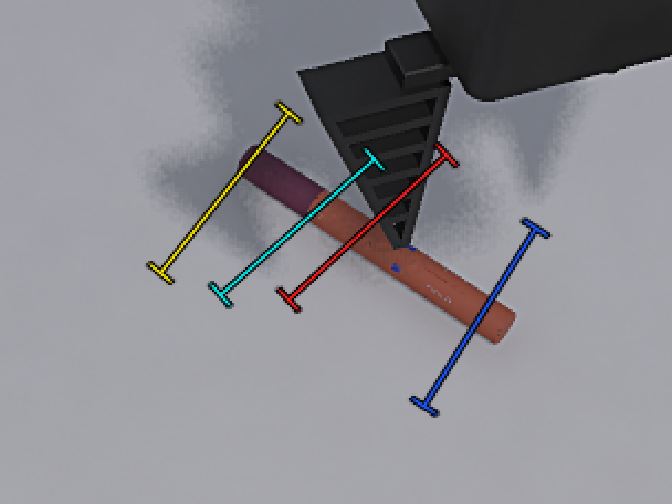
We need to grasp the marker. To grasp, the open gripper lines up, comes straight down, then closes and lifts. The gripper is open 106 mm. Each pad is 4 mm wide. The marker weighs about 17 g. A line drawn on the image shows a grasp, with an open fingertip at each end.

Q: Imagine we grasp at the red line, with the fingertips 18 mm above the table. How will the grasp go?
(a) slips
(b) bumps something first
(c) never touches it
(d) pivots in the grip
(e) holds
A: c
